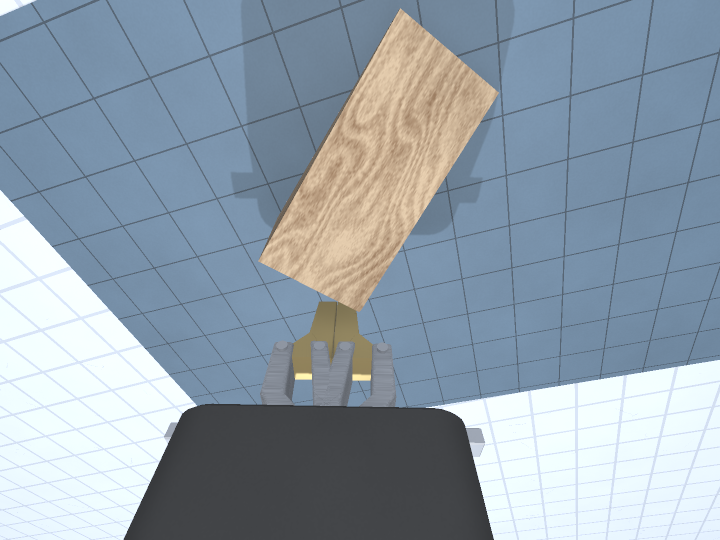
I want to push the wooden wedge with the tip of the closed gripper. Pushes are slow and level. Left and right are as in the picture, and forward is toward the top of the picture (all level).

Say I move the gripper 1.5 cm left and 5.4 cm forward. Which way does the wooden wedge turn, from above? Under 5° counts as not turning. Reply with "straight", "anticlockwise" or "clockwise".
clockwise

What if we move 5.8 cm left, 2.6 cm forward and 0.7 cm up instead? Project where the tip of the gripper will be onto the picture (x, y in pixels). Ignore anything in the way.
[200, 277]
